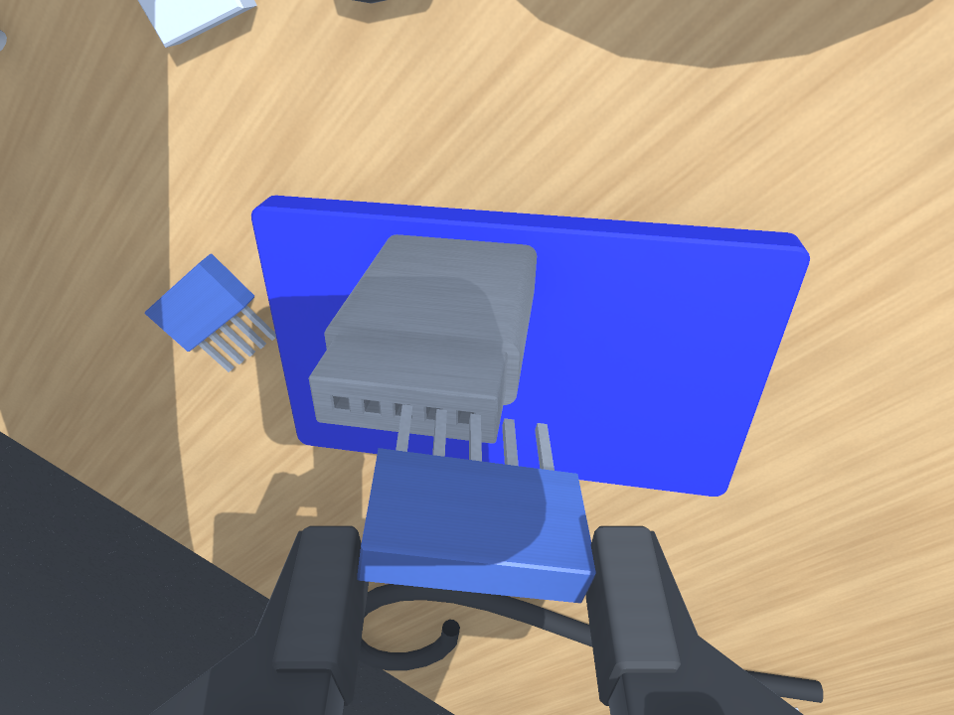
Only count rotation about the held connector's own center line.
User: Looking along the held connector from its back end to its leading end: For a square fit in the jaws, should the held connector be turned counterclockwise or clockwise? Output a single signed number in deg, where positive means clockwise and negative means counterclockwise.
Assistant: -10.8
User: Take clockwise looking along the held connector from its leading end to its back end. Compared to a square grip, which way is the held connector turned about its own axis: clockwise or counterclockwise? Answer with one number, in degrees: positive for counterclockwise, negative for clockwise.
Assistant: 10.8
